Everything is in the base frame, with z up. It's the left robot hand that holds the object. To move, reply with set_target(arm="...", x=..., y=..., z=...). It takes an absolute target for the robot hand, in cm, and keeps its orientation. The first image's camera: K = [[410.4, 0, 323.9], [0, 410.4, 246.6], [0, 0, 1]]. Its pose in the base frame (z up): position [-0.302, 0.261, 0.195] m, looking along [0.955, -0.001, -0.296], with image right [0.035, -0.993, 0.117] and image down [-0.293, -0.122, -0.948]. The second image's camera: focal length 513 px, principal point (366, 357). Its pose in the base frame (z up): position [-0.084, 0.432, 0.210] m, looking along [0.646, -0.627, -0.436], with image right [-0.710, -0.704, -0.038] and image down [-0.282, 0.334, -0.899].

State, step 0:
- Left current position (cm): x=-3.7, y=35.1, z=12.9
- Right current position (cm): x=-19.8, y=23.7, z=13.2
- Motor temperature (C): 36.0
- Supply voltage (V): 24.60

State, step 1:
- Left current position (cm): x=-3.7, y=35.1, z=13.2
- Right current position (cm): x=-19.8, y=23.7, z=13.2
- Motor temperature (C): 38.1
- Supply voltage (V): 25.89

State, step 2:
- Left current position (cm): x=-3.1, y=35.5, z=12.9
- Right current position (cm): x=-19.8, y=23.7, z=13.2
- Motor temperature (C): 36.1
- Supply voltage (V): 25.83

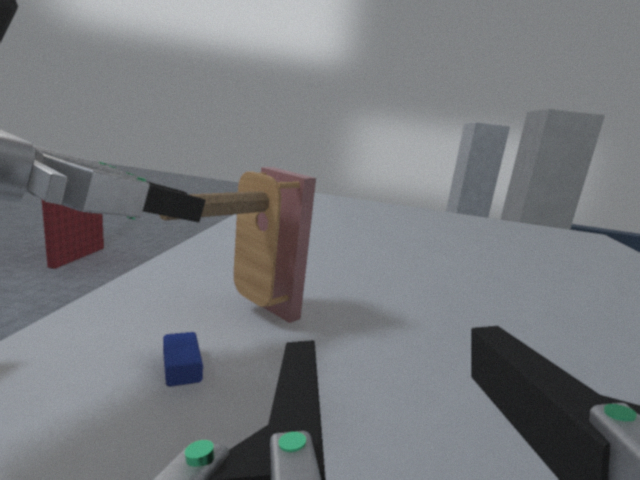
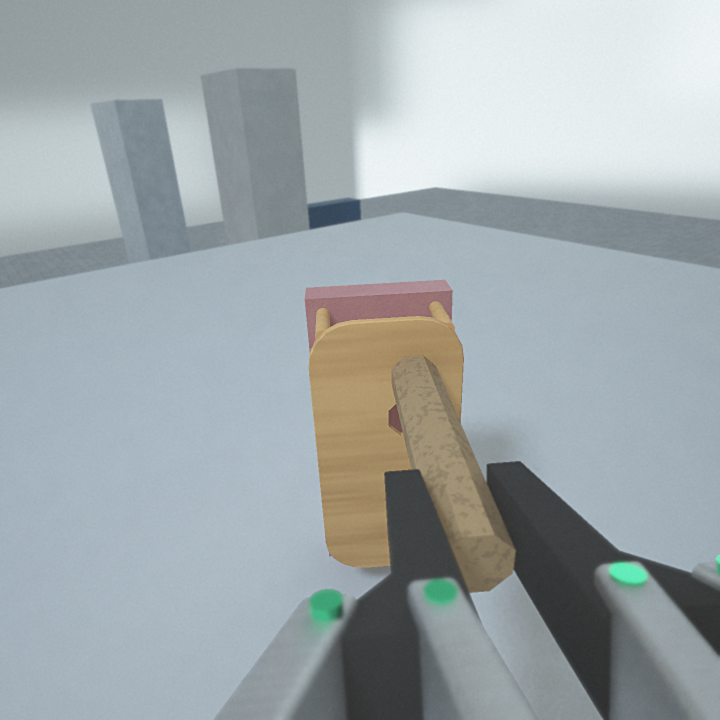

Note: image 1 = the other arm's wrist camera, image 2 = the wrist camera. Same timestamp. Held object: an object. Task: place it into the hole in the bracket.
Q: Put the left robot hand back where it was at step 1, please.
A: set_target(arm="left", x=-3.7, y=35.1, z=13.2)
